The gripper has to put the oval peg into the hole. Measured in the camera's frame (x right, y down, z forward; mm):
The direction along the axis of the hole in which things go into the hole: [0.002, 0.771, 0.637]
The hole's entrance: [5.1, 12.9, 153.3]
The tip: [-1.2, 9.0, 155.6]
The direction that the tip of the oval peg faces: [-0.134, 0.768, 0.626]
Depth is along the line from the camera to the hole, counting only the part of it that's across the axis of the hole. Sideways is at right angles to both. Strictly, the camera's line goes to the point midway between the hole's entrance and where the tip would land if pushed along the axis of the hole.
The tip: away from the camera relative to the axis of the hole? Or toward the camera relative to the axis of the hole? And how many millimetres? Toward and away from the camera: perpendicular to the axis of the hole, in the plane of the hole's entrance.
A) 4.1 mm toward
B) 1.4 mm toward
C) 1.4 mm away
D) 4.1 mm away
D
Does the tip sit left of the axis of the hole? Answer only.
yes
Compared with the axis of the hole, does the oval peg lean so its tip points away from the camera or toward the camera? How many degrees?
0 degrees
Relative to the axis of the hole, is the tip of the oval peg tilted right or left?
left
